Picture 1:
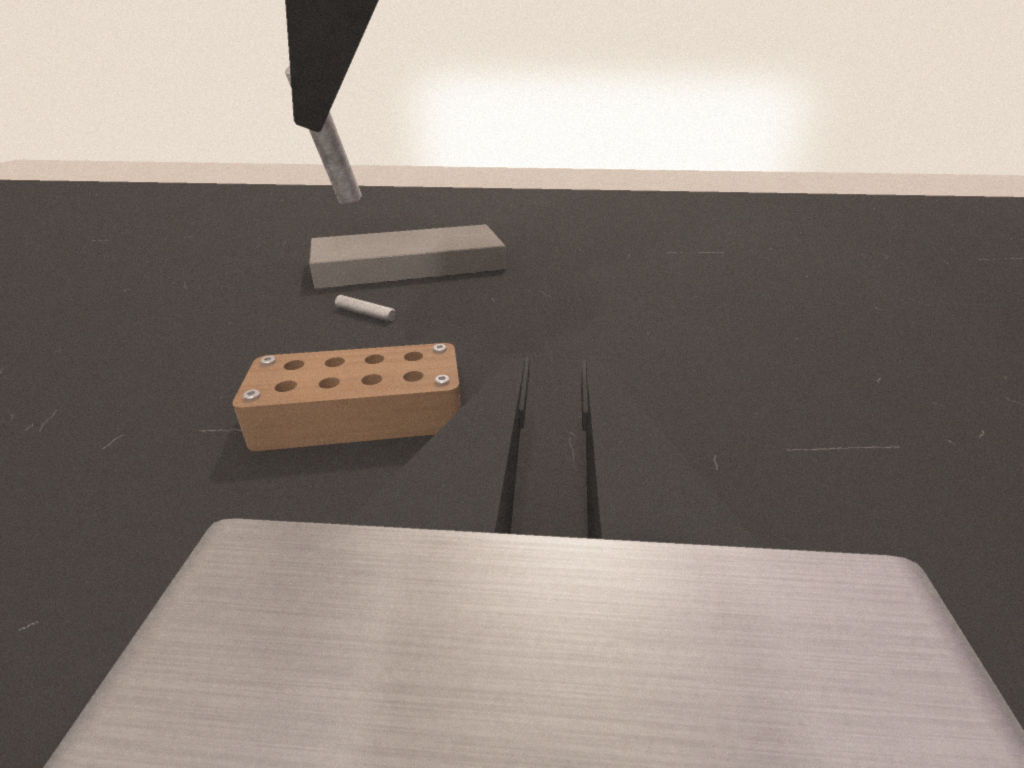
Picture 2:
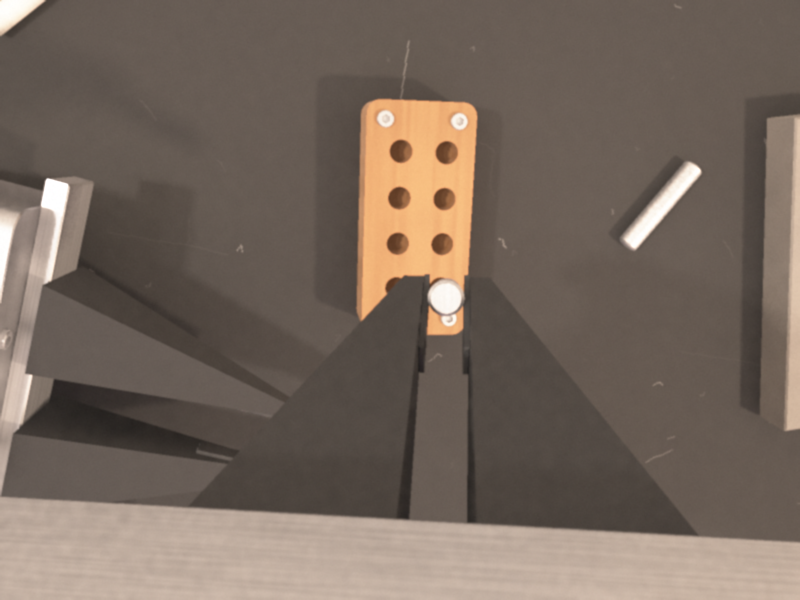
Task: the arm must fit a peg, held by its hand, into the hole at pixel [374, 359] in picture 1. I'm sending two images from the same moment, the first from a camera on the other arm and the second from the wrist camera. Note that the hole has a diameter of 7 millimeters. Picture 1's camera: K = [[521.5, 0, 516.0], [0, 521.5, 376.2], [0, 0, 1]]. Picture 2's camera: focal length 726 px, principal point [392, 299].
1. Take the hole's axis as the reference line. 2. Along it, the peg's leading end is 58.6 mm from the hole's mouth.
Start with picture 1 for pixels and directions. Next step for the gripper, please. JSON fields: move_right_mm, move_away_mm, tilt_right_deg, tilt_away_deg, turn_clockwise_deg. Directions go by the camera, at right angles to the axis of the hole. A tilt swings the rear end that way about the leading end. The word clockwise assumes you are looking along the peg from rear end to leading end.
{"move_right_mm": -0.5, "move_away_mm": 10.9, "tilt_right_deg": 12, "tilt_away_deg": 11, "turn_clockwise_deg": 0}
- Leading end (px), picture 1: [350, 200]
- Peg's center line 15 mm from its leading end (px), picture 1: [330, 147]
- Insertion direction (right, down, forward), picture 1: [-0.01, 0.85, 0.53]
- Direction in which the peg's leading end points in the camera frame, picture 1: [0.14, 0.68, 0.72]
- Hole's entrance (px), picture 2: [442, 244]
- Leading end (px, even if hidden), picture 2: [447, 292]
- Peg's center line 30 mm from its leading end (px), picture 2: [446, 297]
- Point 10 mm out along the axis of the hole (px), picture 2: [448, 249]
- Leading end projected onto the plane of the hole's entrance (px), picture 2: [407, 250]
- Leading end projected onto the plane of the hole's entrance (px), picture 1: [378, 374]
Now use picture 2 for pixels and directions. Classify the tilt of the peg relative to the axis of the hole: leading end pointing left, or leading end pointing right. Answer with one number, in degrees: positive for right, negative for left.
12.2
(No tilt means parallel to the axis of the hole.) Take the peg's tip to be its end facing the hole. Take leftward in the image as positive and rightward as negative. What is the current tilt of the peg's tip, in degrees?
-12.2°
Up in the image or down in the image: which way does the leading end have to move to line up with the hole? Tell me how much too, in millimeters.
Up, 1.6 mm
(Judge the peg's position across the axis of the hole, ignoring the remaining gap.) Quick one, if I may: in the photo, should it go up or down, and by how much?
Up, 1.6 mm
